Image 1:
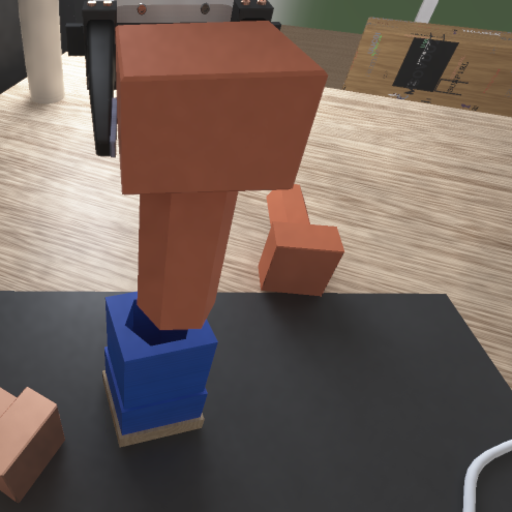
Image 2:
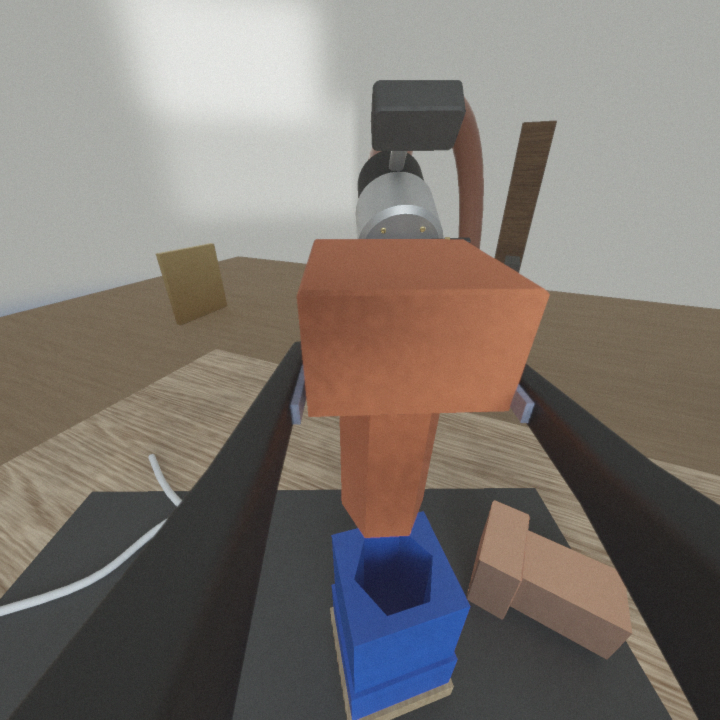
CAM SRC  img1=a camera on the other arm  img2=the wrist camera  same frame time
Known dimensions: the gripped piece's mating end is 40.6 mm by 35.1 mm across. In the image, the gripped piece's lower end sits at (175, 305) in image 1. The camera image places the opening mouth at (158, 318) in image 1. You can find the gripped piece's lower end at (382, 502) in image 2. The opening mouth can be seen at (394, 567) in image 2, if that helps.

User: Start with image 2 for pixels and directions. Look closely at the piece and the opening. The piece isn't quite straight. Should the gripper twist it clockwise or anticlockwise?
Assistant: anticlockwise
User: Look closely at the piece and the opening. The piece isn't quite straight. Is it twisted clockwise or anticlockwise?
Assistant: clockwise
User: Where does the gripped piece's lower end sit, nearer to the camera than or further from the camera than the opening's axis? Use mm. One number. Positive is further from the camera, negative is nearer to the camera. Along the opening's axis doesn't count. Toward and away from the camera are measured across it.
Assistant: 14.0
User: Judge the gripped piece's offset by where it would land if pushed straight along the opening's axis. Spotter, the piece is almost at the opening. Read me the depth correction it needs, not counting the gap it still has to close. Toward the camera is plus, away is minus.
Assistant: +14.0 mm
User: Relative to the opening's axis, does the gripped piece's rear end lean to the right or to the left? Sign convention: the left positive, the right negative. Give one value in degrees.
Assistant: -1
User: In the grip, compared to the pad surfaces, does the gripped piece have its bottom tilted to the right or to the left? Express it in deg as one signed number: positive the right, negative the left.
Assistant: -1
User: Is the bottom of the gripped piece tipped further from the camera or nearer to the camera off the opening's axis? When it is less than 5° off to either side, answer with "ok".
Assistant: ok
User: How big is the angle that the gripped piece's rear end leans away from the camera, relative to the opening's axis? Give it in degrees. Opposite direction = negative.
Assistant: -3
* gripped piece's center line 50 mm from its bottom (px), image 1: (185, 226)
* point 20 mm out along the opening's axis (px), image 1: (161, 296)
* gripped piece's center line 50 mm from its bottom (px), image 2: (388, 429)
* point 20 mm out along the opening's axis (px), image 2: (397, 544)
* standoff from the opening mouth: 29.6 mm
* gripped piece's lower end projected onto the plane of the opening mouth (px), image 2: (380, 537)
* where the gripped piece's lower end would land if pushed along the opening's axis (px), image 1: (170, 339)
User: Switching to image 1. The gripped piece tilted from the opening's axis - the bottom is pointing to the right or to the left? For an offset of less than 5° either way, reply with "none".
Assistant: none
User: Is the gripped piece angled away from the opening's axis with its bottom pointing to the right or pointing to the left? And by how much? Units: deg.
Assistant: right, 1°
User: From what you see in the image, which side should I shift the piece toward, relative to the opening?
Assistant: The left
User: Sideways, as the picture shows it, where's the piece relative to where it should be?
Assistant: Too far right
